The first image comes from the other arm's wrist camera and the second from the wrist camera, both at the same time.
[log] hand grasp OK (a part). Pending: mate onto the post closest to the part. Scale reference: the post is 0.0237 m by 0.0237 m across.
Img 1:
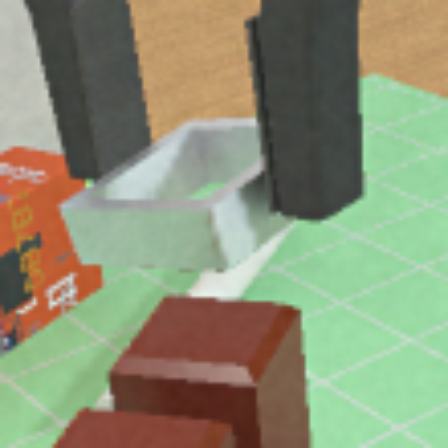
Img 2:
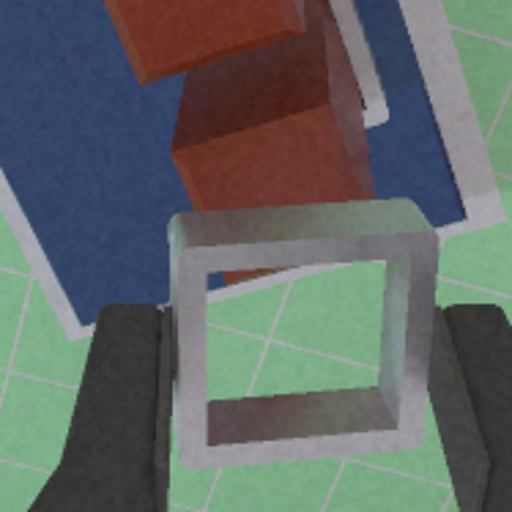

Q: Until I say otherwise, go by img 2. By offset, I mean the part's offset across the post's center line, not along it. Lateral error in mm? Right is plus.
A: 2 mm
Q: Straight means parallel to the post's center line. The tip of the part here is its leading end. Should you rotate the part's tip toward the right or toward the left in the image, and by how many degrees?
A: Toward the right, 11.8°
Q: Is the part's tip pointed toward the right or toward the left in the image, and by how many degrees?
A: Toward the left, 11.8°
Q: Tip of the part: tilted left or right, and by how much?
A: Left by 11.8°
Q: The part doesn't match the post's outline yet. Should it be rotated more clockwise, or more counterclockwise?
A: It should be rotated more counterclockwise.
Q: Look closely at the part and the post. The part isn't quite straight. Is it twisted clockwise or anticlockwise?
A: clockwise
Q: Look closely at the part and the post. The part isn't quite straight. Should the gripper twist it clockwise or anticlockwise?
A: anticlockwise
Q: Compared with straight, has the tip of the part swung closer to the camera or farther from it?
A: farther
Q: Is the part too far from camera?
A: Yes
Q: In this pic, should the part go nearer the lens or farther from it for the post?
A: Nearer
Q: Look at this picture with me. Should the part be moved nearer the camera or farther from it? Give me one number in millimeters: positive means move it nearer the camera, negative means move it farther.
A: +8 mm
